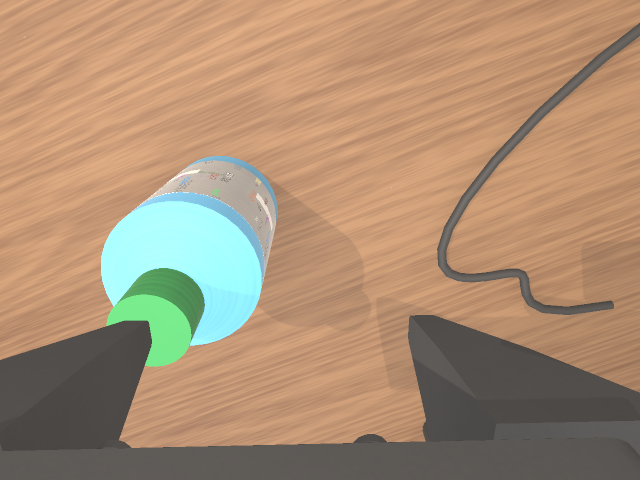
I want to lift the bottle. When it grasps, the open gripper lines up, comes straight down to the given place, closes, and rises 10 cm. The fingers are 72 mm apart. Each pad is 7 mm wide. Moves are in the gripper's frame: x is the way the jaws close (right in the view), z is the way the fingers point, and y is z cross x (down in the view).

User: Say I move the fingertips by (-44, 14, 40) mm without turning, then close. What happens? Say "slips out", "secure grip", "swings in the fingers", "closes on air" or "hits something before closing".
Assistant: secure grip

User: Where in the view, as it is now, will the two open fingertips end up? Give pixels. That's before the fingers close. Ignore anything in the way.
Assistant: (73, 306) and (268, 303)

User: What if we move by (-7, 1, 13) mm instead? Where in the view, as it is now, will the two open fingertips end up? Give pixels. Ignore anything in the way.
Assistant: (140, 312) and (376, 308)

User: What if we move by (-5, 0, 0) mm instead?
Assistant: (132, 331) and (390, 326)
